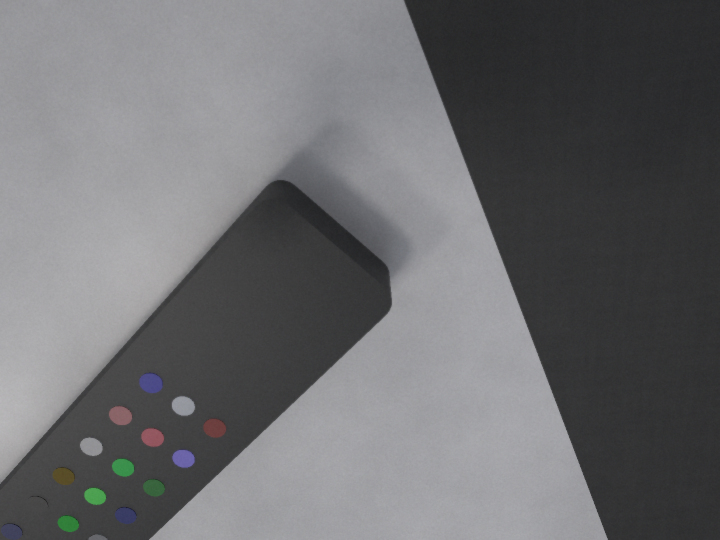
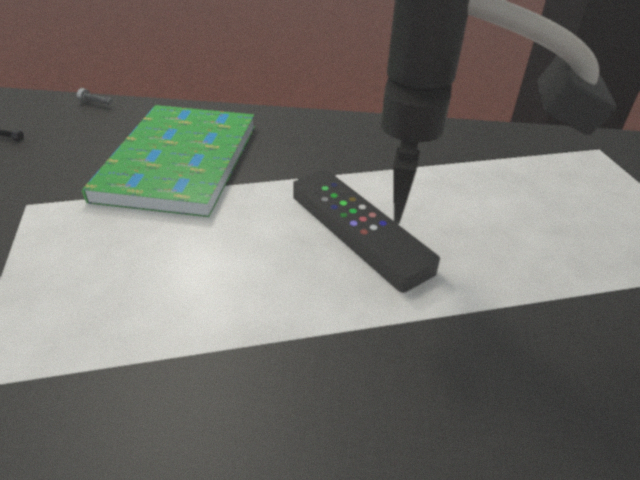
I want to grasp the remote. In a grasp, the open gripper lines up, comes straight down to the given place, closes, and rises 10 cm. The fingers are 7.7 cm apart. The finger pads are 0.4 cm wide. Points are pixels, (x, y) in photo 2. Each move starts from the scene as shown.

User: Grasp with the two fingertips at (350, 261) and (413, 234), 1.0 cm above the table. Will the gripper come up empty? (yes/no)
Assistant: no

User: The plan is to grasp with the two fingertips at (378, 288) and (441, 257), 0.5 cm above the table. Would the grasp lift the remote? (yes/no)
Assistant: yes

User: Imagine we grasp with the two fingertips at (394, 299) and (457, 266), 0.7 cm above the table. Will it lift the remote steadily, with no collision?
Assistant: No.

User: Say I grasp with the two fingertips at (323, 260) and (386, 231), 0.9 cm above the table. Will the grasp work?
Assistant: No

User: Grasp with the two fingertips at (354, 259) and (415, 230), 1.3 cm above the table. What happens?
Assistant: It's held firmly, and lifts cleanly.

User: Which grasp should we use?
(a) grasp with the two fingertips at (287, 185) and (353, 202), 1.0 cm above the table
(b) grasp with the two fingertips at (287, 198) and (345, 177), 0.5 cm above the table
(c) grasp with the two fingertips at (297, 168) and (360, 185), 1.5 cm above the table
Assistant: (b)

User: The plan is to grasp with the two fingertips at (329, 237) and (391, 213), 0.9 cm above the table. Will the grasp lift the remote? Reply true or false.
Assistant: true

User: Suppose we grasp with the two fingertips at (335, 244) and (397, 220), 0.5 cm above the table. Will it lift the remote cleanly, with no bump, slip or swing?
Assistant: Yes
